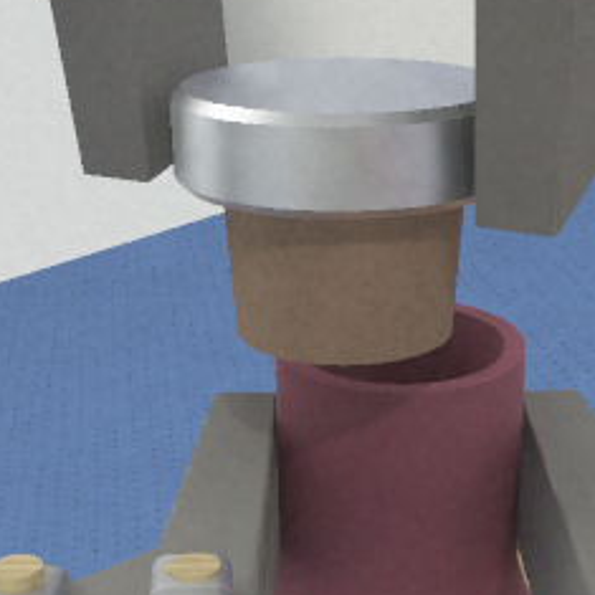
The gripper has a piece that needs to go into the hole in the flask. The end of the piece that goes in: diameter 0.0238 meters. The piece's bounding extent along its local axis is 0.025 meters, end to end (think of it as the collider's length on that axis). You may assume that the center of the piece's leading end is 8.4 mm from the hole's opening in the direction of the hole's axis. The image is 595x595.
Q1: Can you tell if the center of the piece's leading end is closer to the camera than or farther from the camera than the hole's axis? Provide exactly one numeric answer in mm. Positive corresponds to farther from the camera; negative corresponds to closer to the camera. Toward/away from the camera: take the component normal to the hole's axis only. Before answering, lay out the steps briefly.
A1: Leading end at [345, 327], hole at [399, 341]
Gap along the axis ≈ 8.4 mm
Pushed straight in, it lands at [345, 401]
Its miss has a component of 60.0 px closer to the camera
Scale that way ≈ 3.61 px/mm
Offset = 60.0 / 3.61 = 16.6 mm
Answer: -16.6
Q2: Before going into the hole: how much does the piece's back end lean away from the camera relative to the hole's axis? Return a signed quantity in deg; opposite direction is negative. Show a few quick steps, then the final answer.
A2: If it were straight, the piece would be seen about 68° from end-on
It's seen about 71° from end-on
Its back end leans 71 - 68 = 3° farther from the camera, so its leading end points closer to the camera
Answer: +3
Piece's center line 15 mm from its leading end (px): [343, 183]
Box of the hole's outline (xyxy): [295, 304, 505, 384]
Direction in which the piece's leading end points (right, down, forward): [0.01, 0.93, 0.36]
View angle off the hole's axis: 68 degrees
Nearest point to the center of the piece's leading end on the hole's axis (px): [400, 272]
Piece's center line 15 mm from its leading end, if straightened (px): [344, 185]
